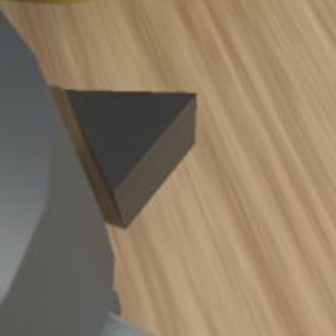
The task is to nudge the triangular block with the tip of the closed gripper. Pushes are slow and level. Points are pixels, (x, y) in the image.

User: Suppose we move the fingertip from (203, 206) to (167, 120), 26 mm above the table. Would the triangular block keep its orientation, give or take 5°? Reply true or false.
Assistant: false

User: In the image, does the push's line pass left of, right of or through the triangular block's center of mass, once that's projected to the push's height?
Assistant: Right of it

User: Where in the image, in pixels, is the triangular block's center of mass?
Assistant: (130, 149)

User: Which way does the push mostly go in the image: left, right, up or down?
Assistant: up
